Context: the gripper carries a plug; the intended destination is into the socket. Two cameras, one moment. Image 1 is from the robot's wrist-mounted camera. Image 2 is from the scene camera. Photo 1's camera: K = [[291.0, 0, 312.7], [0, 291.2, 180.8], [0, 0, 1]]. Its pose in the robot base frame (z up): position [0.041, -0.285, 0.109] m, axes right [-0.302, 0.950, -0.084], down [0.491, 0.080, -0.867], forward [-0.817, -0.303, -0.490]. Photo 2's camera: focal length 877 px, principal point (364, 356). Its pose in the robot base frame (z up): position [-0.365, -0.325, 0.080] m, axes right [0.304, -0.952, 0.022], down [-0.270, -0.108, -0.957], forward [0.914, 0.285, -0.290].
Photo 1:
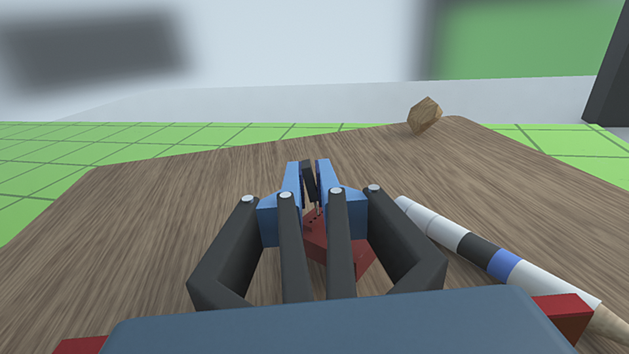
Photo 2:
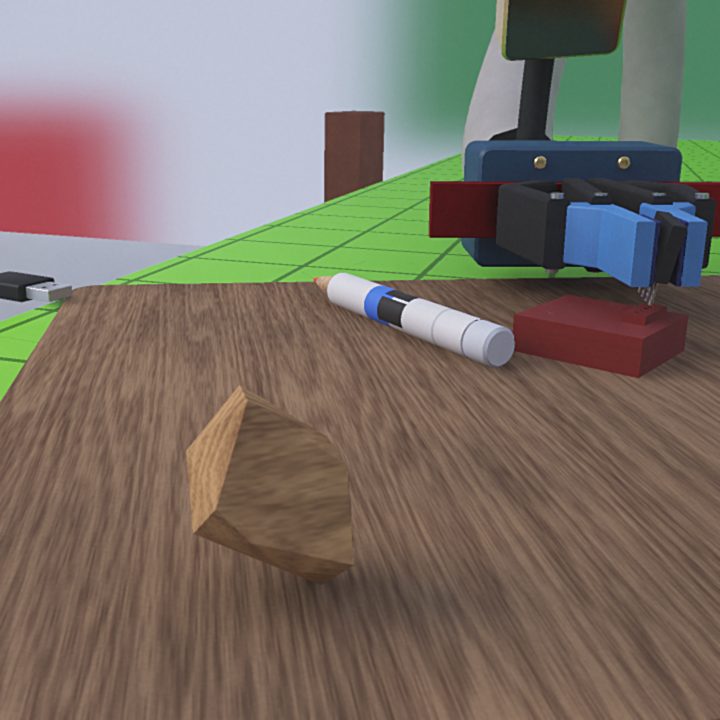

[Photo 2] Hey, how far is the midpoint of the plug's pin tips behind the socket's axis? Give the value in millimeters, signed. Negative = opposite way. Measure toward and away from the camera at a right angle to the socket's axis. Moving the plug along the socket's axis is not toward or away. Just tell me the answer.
-1

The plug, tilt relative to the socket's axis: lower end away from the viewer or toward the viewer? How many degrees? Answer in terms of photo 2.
Away, 6°

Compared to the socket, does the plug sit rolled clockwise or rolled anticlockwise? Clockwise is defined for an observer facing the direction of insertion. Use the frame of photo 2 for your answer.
Anticlockwise

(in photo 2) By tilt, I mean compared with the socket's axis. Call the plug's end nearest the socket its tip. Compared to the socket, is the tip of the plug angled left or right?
Left.
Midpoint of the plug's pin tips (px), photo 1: (317, 210)
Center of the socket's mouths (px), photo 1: (316, 216)
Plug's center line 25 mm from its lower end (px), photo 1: (306, 166)
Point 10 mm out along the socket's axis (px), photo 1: (315, 201)
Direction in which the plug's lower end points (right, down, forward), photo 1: [0.23, 0.91, 0.34]
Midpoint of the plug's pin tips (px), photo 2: (644, 298)
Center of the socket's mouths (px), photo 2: (644, 309)
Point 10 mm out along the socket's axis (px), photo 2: (648, 278)
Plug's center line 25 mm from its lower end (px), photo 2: (670, 223)
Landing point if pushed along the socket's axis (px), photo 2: (643, 309)
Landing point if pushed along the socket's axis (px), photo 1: (317, 215)

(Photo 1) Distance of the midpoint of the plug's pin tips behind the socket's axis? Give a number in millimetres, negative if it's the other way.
+1

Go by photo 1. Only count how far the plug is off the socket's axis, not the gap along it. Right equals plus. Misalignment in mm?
1 mm

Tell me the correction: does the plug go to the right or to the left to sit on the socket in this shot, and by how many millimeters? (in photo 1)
To the left, 1 millimeter
